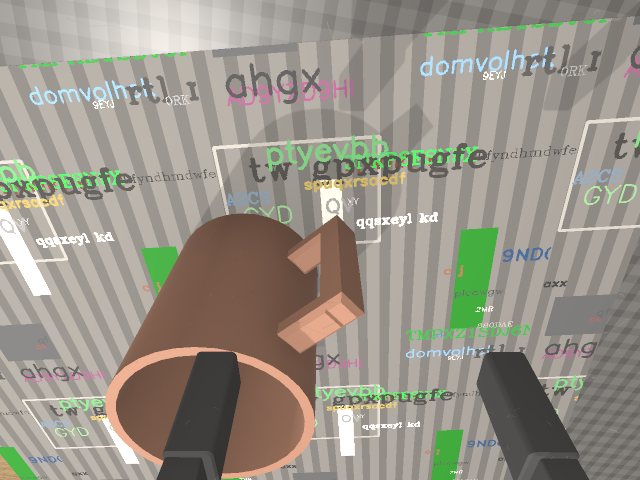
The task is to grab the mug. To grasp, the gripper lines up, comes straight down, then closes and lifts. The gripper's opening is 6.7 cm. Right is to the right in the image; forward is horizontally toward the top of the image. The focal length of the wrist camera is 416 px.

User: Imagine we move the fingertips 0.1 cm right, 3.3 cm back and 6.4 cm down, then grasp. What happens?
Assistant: It's held firmly, and lifts cleanly.

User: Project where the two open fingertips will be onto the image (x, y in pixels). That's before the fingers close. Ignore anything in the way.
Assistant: [272, 307] and [421, 307]
